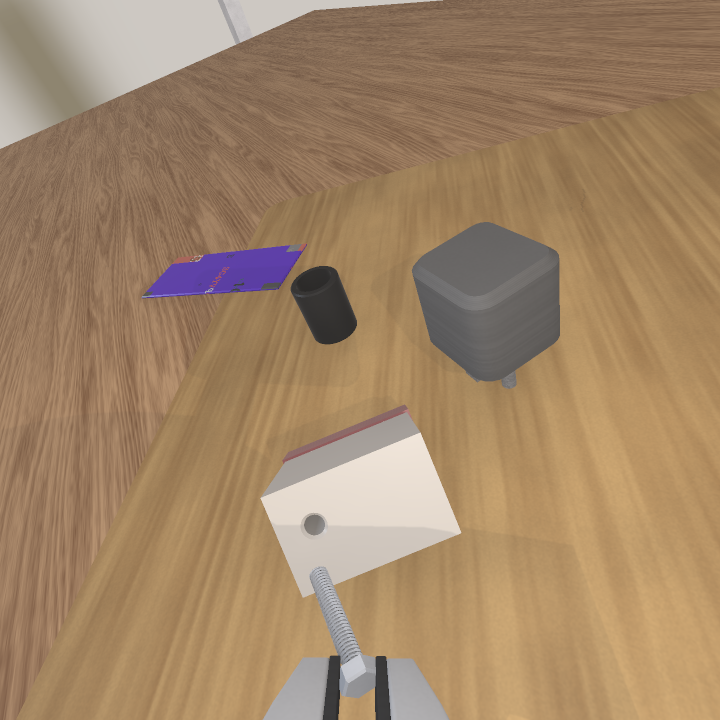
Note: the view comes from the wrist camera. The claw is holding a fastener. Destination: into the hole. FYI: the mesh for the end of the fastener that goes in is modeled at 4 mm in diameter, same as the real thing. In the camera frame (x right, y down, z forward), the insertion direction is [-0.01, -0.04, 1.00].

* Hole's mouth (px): (314, 526)
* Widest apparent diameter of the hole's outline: 21 px
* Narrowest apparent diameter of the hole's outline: 21 px
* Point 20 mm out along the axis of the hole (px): (302, 569)
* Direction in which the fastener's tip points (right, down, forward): [-0.39, -0.39, 0.83]
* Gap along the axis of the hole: 7.8 mm
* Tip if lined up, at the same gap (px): (310, 540)
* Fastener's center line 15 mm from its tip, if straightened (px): (309, 615)
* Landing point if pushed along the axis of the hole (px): (321, 556)
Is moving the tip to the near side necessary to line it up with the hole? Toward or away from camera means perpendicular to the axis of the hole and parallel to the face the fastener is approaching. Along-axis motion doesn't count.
Yes
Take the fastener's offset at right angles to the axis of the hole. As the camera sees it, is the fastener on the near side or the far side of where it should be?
the far side
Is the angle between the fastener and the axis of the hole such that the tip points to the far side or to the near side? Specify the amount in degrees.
Near side, 17°
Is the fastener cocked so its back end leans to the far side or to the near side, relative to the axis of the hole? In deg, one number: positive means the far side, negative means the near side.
17
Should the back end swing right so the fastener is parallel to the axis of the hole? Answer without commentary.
No
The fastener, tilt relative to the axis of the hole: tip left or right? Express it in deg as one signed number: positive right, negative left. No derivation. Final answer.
-27
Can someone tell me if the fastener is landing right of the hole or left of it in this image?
It's landing right of it.
